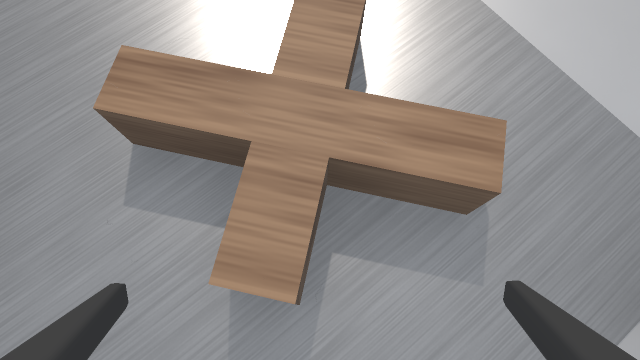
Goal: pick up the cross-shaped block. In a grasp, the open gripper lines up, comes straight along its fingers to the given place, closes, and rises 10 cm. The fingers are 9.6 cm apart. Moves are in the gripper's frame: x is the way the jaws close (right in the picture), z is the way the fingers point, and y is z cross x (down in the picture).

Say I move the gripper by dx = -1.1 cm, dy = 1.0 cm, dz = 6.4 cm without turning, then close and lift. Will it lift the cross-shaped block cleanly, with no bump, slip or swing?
Yes

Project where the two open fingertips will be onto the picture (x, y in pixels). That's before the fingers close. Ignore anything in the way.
(176, 227) and (404, 226)

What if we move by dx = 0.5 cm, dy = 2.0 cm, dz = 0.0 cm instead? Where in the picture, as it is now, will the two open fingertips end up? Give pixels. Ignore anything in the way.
(157, 358) and (513, 355)

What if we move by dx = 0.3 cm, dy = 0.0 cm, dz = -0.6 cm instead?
(126, 309) and (528, 306)
